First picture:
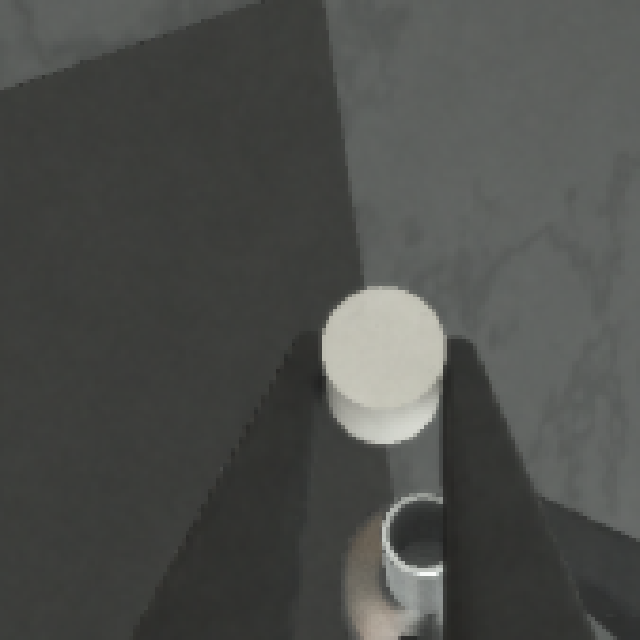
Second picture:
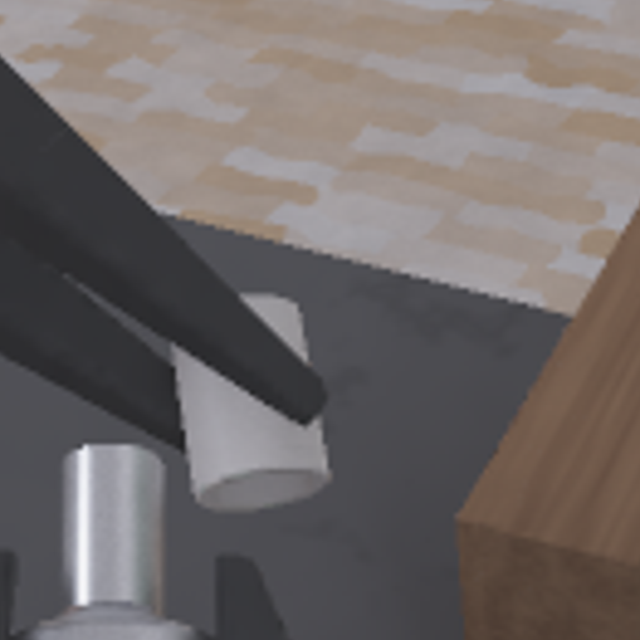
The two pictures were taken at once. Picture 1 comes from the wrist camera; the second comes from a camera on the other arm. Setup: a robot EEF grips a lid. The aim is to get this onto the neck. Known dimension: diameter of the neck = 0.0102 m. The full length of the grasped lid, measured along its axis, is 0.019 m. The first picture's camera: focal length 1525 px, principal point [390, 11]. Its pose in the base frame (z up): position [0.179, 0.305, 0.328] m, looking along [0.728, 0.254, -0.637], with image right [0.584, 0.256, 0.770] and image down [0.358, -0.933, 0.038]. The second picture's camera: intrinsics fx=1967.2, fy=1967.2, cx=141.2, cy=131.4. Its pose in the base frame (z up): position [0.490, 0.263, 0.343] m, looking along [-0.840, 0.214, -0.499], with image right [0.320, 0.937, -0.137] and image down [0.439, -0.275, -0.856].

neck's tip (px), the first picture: [422, 533]
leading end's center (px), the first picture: [383, 387]
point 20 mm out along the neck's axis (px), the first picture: [417, 475]
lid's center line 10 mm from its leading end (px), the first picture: [383, 367]
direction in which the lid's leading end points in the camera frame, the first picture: [0.00, 0.47, 0.88]
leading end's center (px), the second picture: [262, 490]
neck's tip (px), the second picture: [112, 463]
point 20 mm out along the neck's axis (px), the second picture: [113, 287]
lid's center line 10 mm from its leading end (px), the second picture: [247, 400]
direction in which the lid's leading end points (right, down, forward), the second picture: [0.13, 0.88, -0.45]
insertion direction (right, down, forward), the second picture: [0.00, 0.84, -0.54]
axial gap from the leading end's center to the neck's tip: 1.3 mm
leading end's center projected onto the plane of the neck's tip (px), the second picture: [263, 501]
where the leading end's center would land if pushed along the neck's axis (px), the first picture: [384, 391]
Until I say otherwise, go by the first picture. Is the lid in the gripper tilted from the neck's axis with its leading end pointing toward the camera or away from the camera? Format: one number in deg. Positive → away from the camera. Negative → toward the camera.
9
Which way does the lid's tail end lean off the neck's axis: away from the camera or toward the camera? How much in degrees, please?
toward, 9°
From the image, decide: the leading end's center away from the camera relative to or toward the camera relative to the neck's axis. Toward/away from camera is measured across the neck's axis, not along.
away
